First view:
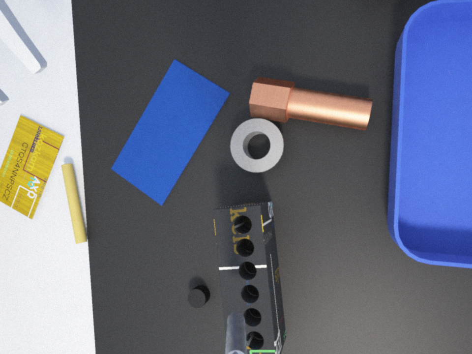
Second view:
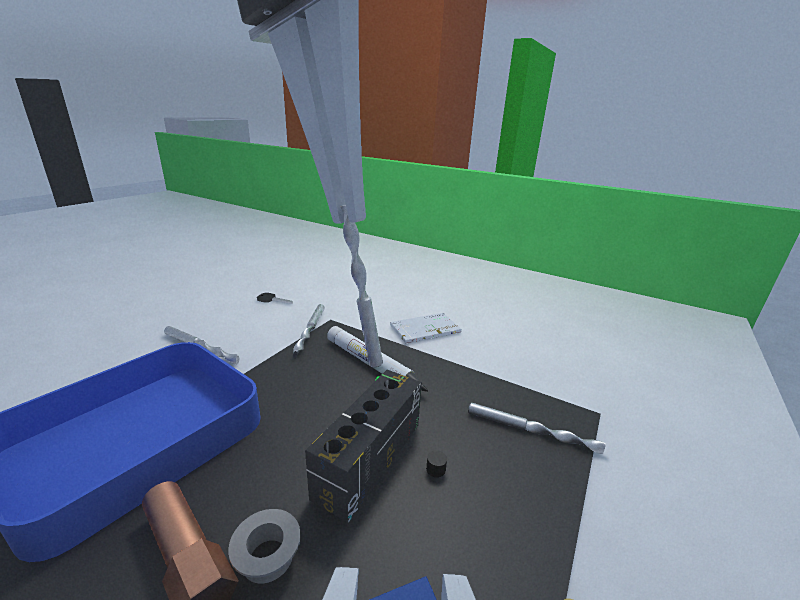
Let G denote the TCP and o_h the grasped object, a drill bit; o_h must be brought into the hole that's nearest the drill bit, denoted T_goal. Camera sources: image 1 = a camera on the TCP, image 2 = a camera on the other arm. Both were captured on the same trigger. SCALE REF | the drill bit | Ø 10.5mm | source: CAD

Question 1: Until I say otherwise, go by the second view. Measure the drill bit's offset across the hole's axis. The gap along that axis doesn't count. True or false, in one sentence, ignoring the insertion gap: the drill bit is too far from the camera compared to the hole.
True, it is too far from the camera.

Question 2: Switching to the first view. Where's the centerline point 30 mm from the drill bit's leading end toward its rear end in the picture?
(236, 341)

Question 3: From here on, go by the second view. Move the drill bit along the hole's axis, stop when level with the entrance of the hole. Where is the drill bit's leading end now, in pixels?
(375, 402)

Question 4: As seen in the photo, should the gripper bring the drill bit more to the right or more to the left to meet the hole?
It should bring it more to the left.

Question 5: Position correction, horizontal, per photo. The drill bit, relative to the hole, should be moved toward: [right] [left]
Left

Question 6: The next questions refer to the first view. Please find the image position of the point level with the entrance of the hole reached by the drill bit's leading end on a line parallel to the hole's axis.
(249, 301)

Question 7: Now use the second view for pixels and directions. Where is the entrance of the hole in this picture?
(370, 406)

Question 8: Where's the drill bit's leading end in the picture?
(376, 364)

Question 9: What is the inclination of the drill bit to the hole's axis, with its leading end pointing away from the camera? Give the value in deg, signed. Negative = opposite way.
-9

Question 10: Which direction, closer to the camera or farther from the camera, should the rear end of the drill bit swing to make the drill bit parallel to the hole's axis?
Closer

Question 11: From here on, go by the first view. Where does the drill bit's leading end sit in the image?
(236, 319)

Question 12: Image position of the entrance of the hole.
(249, 293)

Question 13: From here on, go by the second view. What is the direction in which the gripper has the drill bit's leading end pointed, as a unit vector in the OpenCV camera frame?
[0.16, 0.94, 0.29]

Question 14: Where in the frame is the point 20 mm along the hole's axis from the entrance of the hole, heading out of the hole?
(371, 385)

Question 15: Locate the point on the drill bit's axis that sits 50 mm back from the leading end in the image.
(364, 301)

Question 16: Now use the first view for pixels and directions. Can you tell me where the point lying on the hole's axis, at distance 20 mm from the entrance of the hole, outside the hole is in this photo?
(243, 303)

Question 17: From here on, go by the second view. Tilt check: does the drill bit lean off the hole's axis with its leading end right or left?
Right

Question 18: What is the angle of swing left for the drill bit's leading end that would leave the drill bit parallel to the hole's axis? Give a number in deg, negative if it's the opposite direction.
11
